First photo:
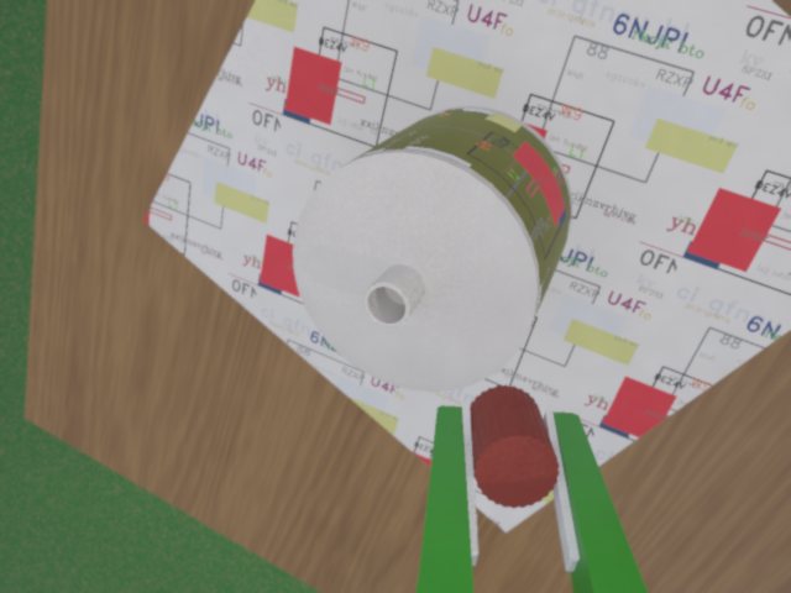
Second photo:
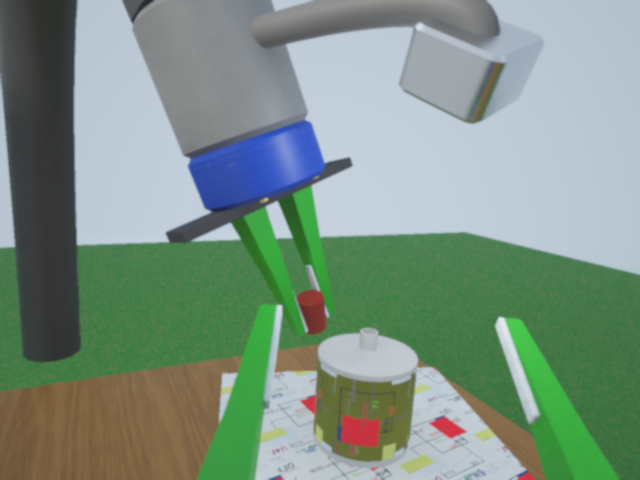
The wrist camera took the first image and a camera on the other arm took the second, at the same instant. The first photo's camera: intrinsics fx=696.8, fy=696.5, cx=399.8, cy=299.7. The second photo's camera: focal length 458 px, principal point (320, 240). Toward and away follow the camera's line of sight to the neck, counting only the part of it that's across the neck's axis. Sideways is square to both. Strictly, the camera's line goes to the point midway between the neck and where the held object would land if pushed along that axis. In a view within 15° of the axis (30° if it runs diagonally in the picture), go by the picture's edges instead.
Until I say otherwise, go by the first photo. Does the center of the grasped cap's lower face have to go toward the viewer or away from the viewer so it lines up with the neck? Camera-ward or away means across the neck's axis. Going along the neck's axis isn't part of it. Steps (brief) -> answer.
The first photo: leading end at (503, 418), neck at (386, 305)
The second photo: leading end at (313, 325), neck at (369, 331)
Let g be the gap along the axis, d the offset away from the first photo's camera, and s the offset to the right in the first photo
s ≈ 33.7 mm
In the first photo it looks 1.8 mm out along the axis: 0.56 g + 0.81 d - 0.17 s = 1.8
In the second photo it looks -0.1 mm out along the axis: 0.93 g + 0.32 d - 0.18 s = -0.1
Solving: g = 4.2 mm, d = 6.4 mm
Answer: Toward

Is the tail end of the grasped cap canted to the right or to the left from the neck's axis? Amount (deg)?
Right, 14 degrees

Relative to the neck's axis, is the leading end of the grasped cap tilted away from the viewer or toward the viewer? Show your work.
Leading end at (503, 418)
20 mm back along its center line: (516, 470)
If it were straight, that would be at (479, 477)
The difference has a component of 21.0 px toward the viewer
At about 4.17 px/mm, that's 21.0 / 4.17 = 5.0 mm
Its tail end leans asin(5.0 / 20) = 14° that way, so its leading end points away from the viewer
Answer: Away
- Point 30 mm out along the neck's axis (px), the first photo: (325, 375)
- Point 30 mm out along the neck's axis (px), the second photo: (373, 283)
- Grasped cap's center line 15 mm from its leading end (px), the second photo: (311, 305)
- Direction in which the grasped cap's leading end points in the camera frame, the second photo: [0.09, 0.87, 0.49]
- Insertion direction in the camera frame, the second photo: [-0.06, 0.98, 0.19]
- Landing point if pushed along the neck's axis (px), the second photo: (313, 332)
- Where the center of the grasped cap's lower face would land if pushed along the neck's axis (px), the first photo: (507, 407)

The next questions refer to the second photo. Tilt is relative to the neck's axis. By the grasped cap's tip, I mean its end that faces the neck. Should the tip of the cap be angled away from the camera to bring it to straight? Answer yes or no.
no

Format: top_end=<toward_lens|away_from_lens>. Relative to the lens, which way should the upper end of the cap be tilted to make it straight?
top_end=away_from_lens
